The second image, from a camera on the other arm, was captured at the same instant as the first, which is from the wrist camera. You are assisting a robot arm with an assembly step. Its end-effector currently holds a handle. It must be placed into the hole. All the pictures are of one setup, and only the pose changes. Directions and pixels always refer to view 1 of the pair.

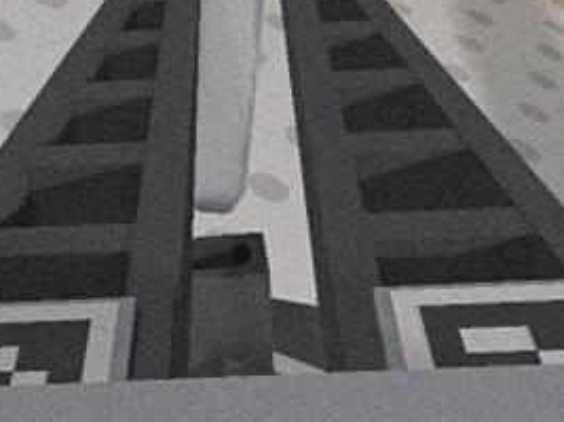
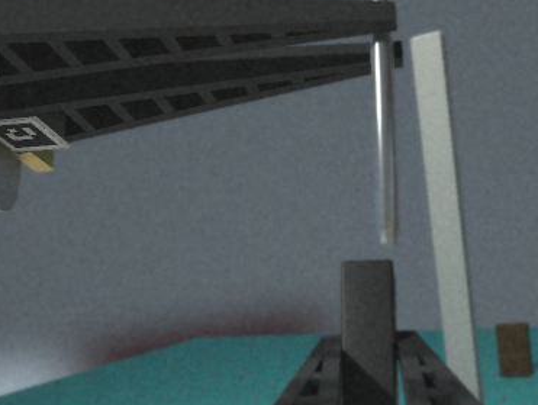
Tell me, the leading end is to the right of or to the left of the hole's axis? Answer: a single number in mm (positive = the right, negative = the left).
+0.3
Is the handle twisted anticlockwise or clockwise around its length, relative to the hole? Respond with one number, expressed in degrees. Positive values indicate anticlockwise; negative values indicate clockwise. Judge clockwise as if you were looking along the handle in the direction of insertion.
-5
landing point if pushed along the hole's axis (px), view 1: (215, 237)

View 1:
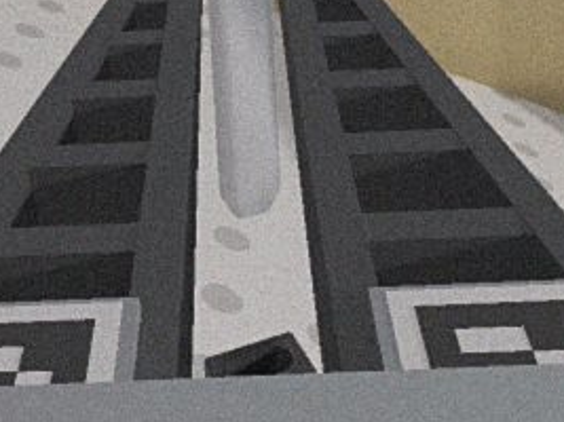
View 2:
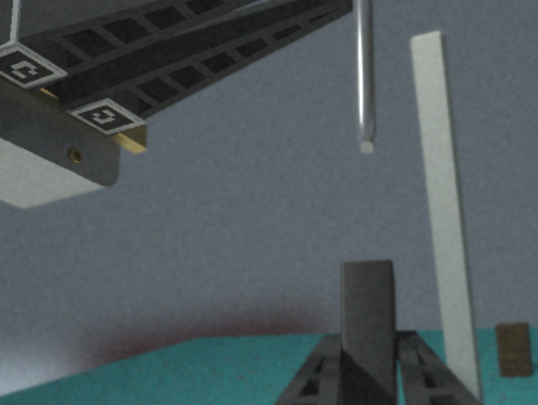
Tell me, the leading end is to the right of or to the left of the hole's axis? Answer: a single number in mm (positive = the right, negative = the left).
0.0
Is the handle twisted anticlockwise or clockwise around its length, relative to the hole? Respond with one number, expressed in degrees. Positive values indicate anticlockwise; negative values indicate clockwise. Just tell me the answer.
0
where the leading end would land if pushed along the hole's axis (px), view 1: (259, 364)

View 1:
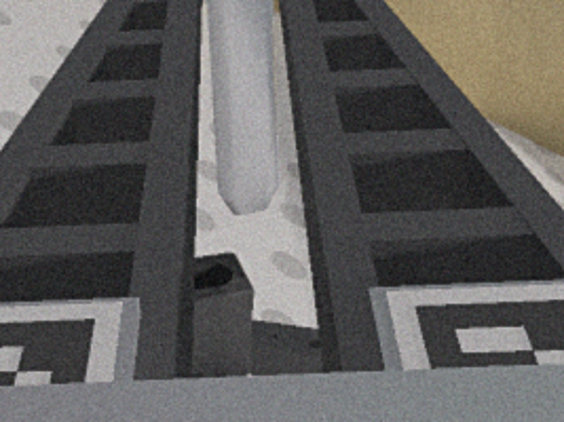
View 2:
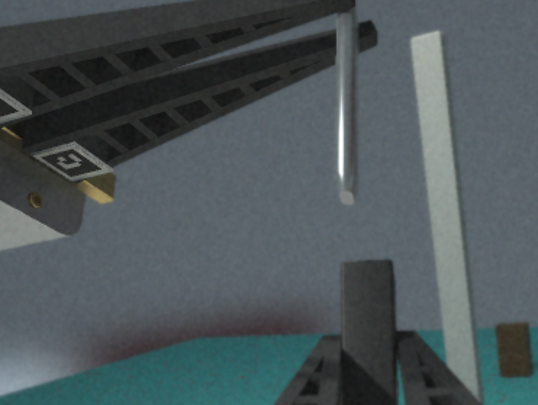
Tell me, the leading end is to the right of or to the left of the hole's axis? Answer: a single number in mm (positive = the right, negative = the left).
+7.7
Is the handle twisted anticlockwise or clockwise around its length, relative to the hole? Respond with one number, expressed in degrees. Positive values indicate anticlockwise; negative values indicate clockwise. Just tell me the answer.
-1
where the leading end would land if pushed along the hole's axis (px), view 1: (243, 286)

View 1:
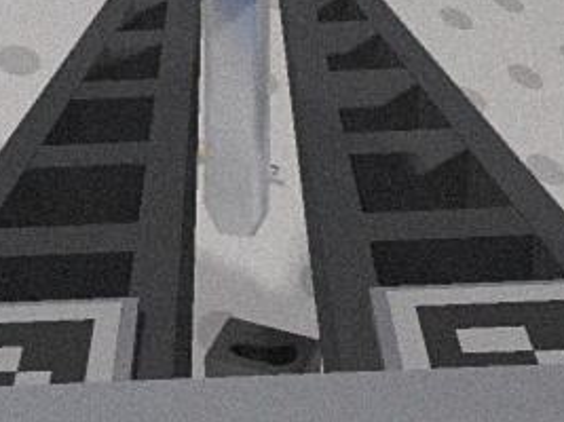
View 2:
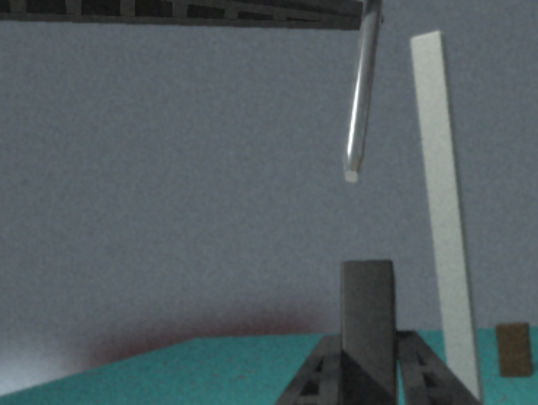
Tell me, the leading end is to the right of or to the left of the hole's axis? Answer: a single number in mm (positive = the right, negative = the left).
-3.5
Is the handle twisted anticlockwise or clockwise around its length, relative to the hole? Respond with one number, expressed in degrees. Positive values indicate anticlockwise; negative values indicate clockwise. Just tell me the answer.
+5
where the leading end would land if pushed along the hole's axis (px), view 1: (241, 361)

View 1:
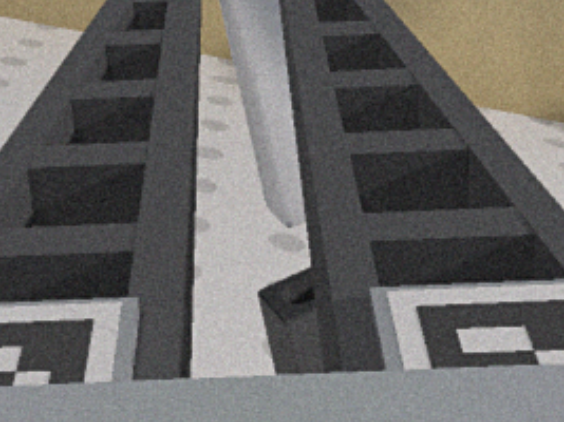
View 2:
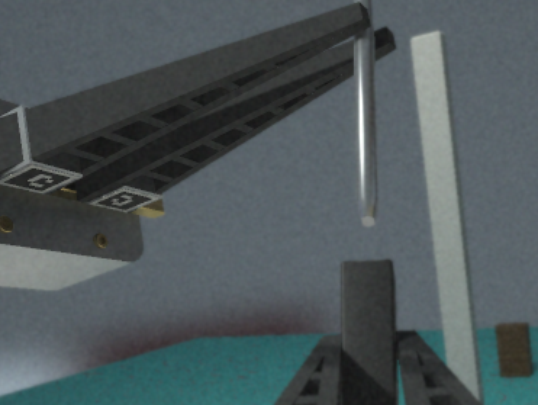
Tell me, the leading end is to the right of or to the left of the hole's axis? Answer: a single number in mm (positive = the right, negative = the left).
-0.1
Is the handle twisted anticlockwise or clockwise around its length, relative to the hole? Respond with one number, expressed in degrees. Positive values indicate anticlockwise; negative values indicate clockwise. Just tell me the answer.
0
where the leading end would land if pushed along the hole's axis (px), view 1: (315, 285)

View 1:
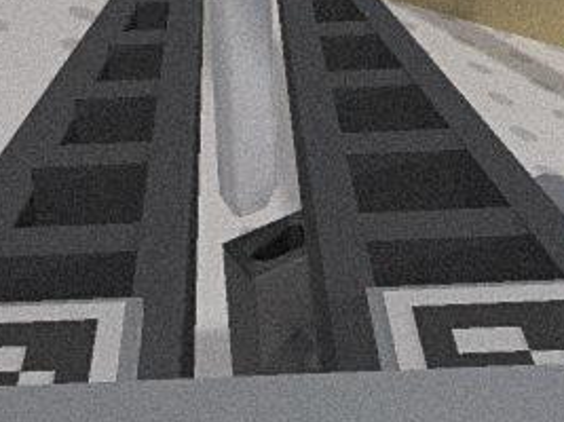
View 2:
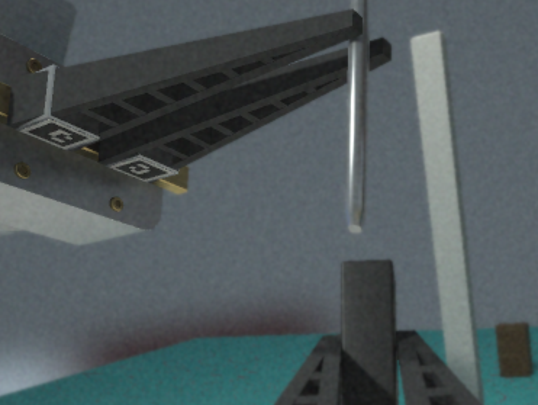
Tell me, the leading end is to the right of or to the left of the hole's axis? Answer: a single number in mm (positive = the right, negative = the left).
-4.3
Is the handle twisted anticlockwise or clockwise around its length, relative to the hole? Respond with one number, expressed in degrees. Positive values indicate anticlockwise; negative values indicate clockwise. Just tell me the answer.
0
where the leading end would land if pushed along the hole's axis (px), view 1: (253, 270)
